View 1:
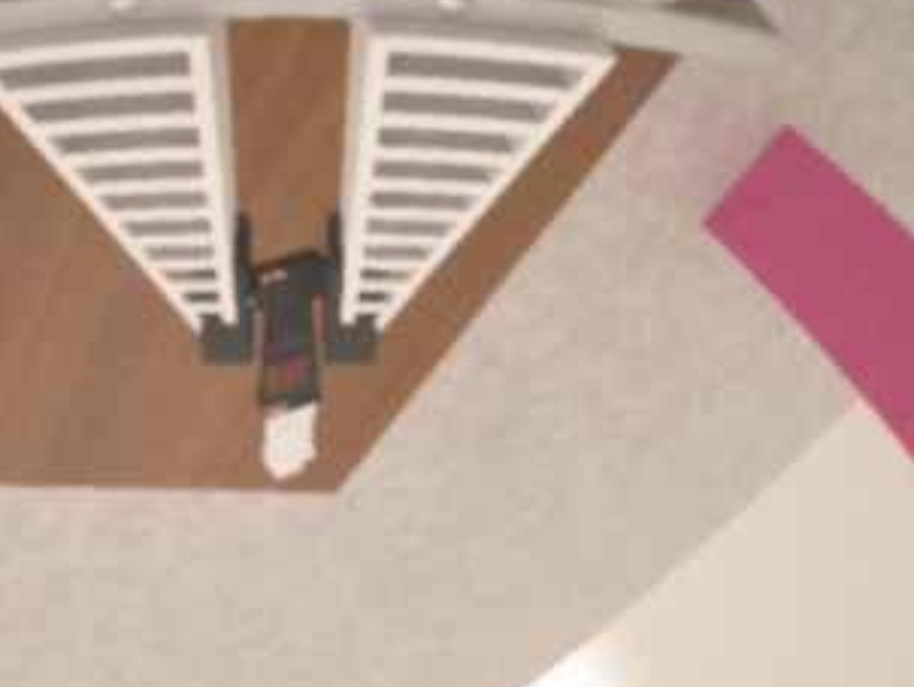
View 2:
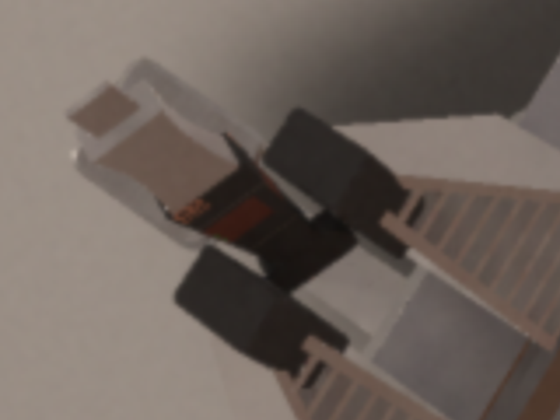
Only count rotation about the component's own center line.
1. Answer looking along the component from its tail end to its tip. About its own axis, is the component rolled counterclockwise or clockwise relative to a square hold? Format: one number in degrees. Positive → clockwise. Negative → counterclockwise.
-23
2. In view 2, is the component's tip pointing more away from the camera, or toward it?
Toward
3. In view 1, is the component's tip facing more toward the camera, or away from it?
Away
